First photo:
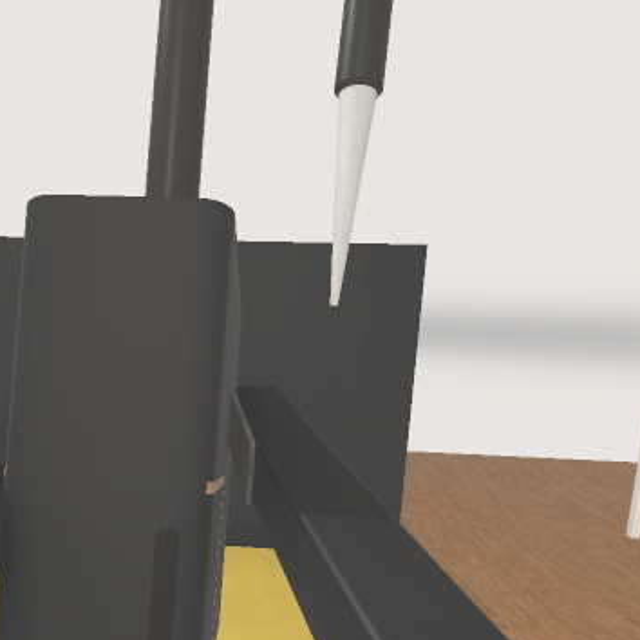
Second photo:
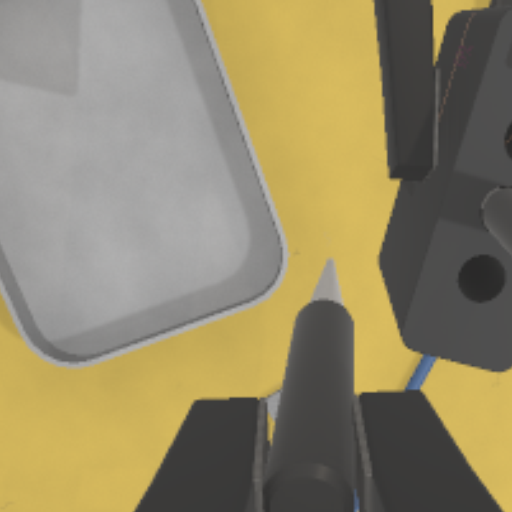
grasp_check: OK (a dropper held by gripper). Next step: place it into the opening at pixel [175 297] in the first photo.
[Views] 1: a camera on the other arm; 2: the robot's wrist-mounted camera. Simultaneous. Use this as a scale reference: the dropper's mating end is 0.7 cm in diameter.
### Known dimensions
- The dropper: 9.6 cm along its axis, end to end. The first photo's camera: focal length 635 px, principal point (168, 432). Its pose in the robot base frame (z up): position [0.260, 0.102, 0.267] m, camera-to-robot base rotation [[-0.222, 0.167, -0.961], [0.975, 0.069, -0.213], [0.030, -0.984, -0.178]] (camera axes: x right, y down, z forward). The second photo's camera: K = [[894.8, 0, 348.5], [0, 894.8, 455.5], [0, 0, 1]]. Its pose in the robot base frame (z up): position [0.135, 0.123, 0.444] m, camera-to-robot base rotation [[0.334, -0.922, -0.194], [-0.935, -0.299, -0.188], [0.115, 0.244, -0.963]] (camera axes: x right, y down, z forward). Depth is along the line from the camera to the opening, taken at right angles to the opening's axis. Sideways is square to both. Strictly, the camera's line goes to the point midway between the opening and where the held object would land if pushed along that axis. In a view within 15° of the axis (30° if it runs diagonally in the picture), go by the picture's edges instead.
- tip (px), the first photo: (333, 305)
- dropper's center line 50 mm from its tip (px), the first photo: (363, 47)
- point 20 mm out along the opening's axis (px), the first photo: (183, 192)
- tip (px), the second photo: (330, 261)
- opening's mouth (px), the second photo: (481, 278)
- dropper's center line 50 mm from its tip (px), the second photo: (322, 347)
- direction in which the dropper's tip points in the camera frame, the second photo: [0.00, -0.44, 0.90]
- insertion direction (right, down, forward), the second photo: [-0.04, -0.43, 0.90]
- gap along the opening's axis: 1 mm
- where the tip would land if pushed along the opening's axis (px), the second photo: (330, 260)
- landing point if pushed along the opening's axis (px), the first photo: (333, 310)
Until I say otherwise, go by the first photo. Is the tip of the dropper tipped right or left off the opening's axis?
left
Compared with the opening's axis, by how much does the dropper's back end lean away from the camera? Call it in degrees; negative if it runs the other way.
1
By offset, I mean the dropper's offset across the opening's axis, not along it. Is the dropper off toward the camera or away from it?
away
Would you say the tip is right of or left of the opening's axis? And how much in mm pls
right, 29 mm
